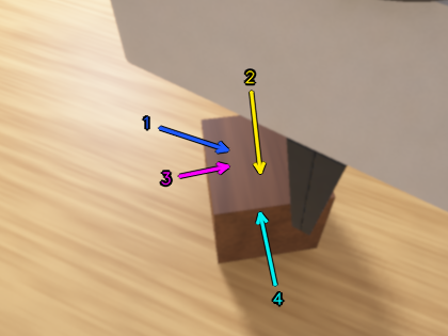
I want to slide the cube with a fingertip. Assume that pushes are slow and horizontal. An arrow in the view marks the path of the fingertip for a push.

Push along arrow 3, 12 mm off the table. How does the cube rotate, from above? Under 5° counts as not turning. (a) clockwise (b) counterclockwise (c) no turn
a
